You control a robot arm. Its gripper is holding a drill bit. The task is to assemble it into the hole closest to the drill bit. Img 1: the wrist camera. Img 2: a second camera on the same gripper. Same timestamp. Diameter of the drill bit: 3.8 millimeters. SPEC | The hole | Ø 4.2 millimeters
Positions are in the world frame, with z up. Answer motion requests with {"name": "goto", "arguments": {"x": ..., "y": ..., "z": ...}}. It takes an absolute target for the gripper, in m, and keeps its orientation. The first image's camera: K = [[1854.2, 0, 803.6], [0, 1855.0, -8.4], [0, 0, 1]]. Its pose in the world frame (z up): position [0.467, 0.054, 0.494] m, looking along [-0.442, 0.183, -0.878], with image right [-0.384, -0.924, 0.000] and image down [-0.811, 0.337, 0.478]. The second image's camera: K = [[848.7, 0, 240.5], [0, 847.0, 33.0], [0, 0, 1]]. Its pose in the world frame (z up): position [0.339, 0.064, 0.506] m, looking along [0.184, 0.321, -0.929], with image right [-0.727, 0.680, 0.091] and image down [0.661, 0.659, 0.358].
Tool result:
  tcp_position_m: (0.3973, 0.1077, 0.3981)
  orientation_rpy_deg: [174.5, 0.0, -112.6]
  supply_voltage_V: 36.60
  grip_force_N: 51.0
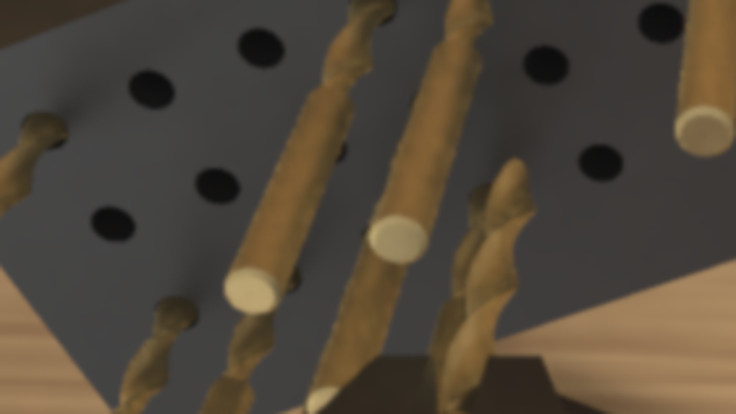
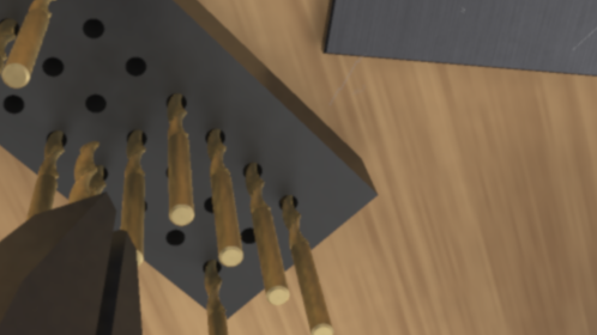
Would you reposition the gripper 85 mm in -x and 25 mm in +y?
{"name": "goto", "arguments": {"x": 0.3123, "y": 0.1327, "z": 0.3981}}
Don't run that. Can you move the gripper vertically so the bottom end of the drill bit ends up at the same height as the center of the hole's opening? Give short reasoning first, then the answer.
Now at (0.3973, 0.1077, 0.3981)
Move by (0.0000, 0.0000, -0.0173)
x: 0.3973 + 0.0000 = 0.3973
y: 0.1077 + 0.0000 = 0.1077
z: 0.3981 - 0.0173 = 0.3808
Answer: {"name": "goto", "arguments": {"x": 0.3973, "y": 0.1077, "z": 0.3808}}
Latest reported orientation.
[174.5, 0.0, -112.6]
